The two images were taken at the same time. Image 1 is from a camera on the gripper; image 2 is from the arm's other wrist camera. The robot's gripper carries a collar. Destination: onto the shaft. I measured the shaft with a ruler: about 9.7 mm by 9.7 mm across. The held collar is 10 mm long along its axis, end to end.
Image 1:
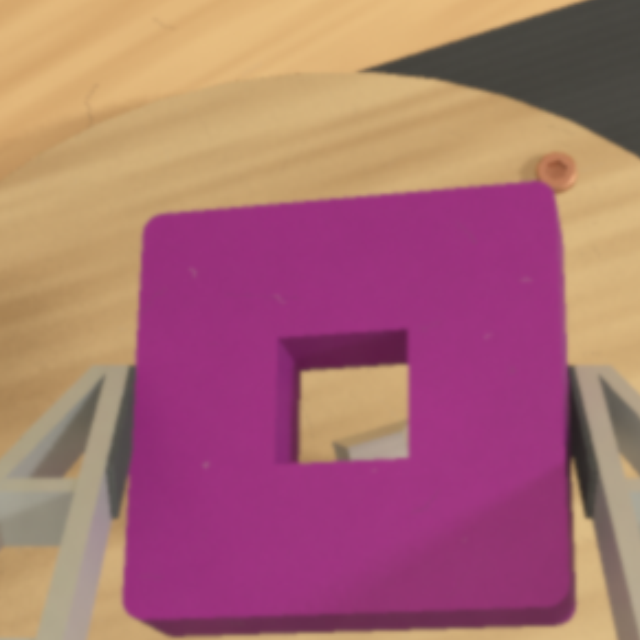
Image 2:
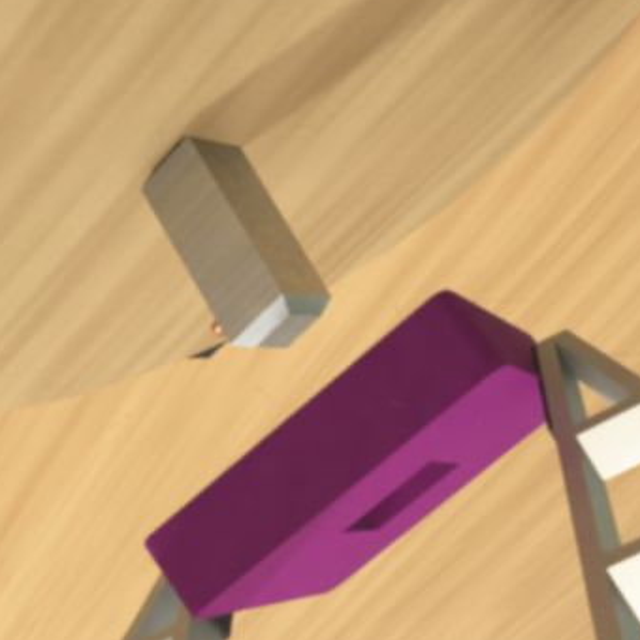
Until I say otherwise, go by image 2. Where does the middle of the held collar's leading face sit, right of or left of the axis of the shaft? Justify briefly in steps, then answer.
Leading end at (353, 429), shaft at (288, 331)
Gap along the axis ≈ 14.3 mm
Pushed straight on, it lands at (294, 330)
Its miss has a component of 6.0 px right
Scale that way ≈ 8.42 px/mm
Offset = 6.0 / 8.42 = 0.7 mm
Answer: right
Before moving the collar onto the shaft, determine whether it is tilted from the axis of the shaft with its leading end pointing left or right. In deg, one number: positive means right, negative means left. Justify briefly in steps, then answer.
Leading end at (353, 429)
10 mm back along its center line: (403, 498)
If it were straight, that would be at (396, 501)
The difference has a component of 8.0 px right
At about 8.72 px/mm, that's 8.0 / 8.72 = 0.9 mm
Its rear end leans asin(0.9 / 10) = 5° that way, so its leading end points left
Answer: -5
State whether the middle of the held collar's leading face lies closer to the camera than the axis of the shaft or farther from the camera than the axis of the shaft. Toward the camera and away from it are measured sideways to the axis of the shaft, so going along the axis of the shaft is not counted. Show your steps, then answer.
Image 2: leading end at (353, 429), shaft at (288, 331)
Image 1: leading end at (361, 427), shaft at (382, 466)
Let g be the gap along the axis, d the offset away from image 2's camera, and s the offset to the right in image 2
s ≈ 0.7 mm
In image 2 it looks 13.6 mm out along the axis: 0.93 g + 0.37 d = 13.6
In image 1 it looks -0.1 mm across the axis (right is positive): 0.66 d - 0.75 s = -0.1
Solving: g = 14.4 mm, d = 0.6 mm
Answer: farther
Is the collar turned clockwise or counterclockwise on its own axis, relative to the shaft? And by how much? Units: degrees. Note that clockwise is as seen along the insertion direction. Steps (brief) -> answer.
Across its leading end, its midline runs from (222, 538) to (494, 312)
Matched to the shaft, that would run from (245, 533) to (477, 310)
So it's rolled about 15° clockwise
Answer: 15° clockwise
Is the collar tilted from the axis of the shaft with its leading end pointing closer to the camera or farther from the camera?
closer
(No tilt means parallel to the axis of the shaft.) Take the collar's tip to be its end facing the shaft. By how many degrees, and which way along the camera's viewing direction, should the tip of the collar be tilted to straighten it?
3° away from the camera
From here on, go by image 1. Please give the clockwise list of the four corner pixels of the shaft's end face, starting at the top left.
(347, 447), (402, 431), (417, 484), (362, 501)
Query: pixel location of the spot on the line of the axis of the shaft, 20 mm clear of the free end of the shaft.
(359, 421)
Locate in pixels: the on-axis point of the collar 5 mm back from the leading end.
(351, 412)
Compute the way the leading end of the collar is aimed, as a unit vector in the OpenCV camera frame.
[0.21, 0.30, 0.93]
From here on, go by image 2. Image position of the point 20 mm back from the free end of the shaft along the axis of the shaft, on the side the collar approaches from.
(371, 472)
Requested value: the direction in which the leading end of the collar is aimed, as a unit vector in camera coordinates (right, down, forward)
[-0.58, -0.79, 0.20]
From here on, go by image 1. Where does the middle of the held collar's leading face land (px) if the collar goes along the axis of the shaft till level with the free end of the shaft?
(377, 458)
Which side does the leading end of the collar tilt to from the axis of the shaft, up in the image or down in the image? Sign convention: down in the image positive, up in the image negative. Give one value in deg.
4
